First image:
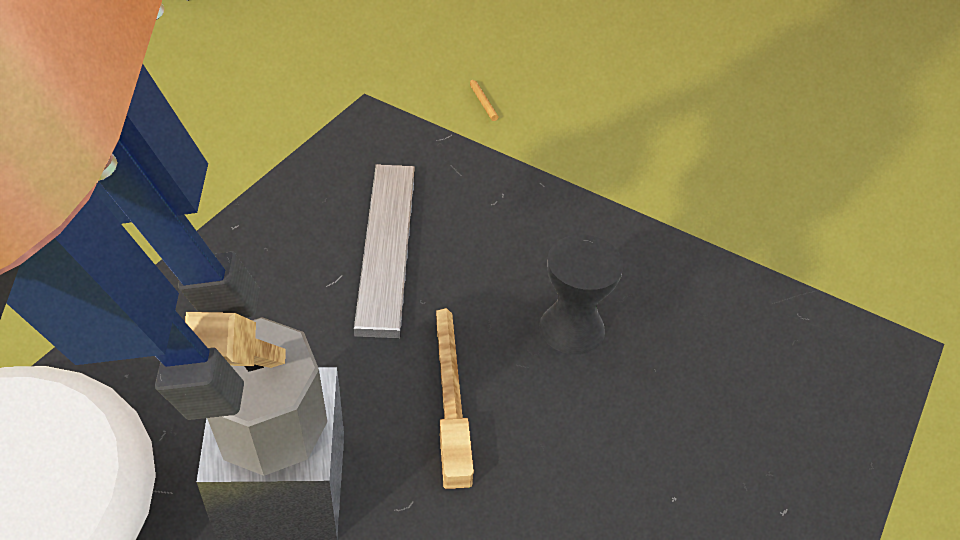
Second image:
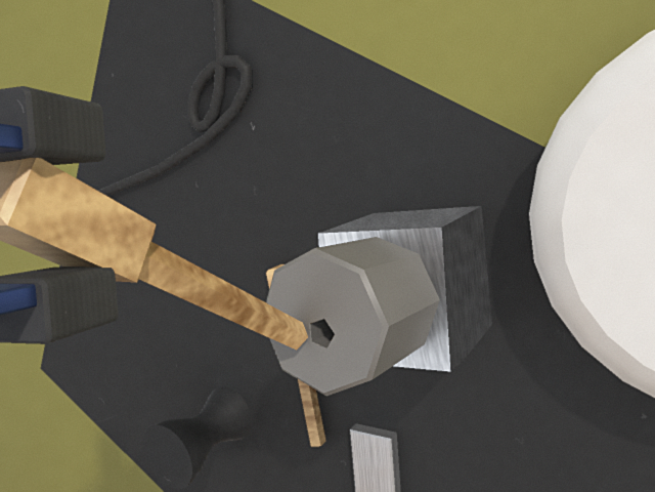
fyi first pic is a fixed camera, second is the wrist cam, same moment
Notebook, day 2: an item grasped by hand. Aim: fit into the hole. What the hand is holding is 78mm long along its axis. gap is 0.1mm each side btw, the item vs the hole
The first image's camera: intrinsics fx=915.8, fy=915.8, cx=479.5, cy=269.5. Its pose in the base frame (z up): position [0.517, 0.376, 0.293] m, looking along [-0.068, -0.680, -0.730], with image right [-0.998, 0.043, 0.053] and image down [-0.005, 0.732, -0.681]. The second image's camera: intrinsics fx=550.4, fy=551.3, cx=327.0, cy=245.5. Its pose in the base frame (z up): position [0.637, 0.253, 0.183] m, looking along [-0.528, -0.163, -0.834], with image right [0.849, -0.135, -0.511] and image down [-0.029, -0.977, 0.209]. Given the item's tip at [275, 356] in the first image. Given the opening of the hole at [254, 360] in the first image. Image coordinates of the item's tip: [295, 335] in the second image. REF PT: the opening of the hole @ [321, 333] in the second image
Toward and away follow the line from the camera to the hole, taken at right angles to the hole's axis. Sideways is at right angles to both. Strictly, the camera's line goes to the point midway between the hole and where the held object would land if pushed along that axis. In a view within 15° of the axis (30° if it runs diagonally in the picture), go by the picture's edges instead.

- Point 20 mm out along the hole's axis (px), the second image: [271, 355]
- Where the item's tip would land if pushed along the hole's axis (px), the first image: [275, 359]

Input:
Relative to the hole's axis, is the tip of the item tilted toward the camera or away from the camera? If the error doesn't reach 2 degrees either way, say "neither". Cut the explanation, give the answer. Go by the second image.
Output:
Away
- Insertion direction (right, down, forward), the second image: [0.52, -0.10, 0.85]

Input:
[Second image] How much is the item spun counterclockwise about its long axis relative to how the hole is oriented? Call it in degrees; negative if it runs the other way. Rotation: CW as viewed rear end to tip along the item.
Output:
-2
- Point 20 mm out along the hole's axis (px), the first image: [243, 323]
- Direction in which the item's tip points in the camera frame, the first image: [-0.04, 0.15, 0.99]

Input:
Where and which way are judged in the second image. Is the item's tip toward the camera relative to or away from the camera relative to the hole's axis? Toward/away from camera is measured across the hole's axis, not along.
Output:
Away

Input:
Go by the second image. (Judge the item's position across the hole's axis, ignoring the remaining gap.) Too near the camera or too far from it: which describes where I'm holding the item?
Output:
Too far from it.

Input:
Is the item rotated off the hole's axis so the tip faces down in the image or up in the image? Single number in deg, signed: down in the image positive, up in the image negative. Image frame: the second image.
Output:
25

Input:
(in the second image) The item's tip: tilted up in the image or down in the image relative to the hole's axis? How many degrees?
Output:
Down, 25 degrees
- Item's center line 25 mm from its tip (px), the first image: [258, 351]
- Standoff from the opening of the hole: 1.8 mm
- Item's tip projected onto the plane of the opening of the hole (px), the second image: [300, 334]
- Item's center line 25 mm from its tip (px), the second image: [234, 305]
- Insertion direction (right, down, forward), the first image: [-0.06, 0.59, 0.80]
